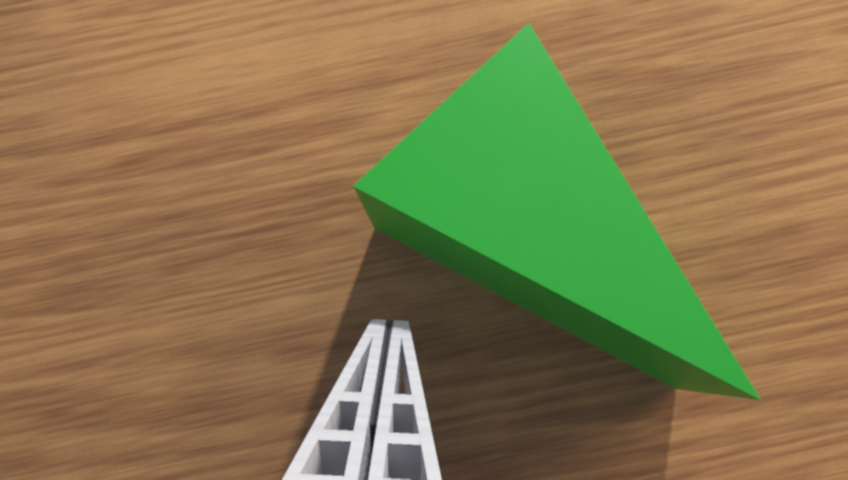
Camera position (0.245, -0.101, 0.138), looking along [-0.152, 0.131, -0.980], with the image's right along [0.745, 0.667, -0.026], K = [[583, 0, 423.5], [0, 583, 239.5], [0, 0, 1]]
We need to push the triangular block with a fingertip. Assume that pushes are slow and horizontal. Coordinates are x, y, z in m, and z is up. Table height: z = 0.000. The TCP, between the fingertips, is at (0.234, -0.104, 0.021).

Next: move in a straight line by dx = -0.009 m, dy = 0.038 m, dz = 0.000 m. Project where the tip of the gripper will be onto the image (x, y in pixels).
(480, 170)

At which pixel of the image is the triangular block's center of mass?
(526, 217)

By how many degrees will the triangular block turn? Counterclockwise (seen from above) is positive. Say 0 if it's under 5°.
-31
